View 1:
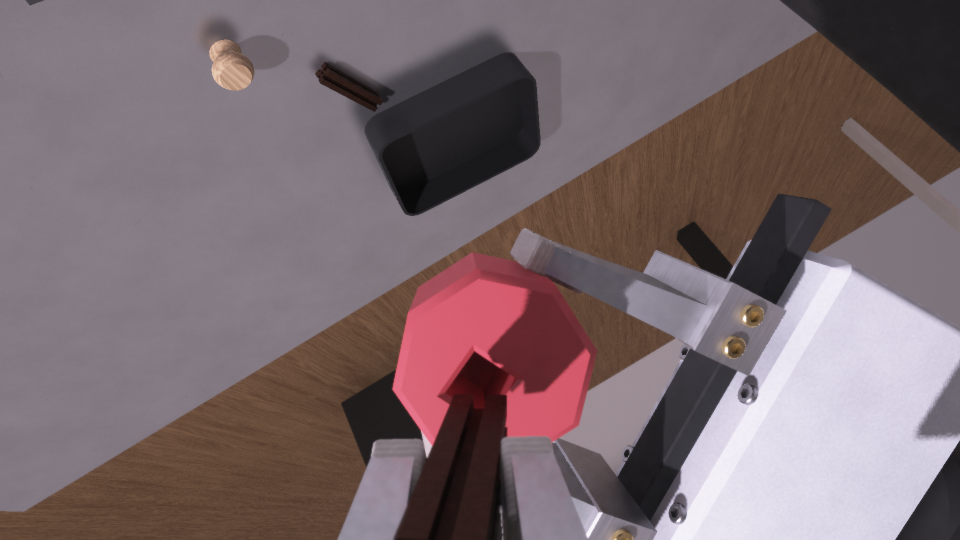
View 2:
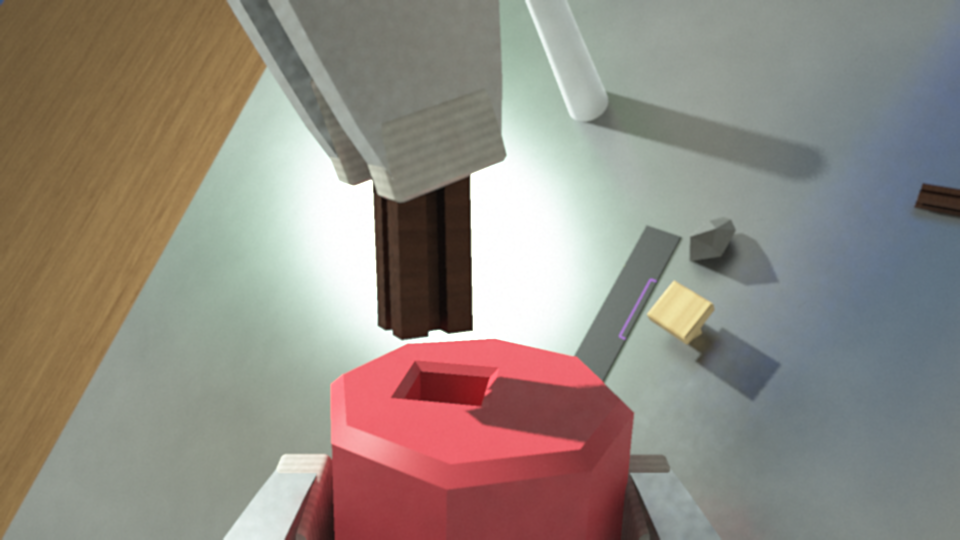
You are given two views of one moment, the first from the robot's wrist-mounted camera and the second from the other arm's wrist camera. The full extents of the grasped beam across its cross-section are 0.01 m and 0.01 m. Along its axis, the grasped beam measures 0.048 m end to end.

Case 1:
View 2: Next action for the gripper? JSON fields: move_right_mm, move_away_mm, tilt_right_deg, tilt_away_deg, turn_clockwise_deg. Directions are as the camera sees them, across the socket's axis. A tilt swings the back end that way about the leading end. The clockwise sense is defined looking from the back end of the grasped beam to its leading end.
{"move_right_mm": 3.4, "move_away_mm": 0.9, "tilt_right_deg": 2, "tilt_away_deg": -7, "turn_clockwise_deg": 35}
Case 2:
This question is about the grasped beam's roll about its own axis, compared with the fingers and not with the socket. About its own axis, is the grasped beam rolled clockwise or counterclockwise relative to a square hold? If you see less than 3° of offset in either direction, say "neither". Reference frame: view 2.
neither
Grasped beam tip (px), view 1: (480, 419)
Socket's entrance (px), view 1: (481, 387)
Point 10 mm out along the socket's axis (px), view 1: (483, 405)
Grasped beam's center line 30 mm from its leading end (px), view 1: (461, 499)
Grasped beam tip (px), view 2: (424, 328)
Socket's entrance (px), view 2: (448, 381)
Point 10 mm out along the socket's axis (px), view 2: (449, 313)
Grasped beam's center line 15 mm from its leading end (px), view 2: (421, 217)
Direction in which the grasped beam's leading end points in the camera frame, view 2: [0.02, 0.99, 0.12]
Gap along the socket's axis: 8.2 mm
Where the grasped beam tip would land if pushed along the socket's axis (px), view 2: (423, 384)
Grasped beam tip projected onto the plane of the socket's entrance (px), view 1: (479, 404)
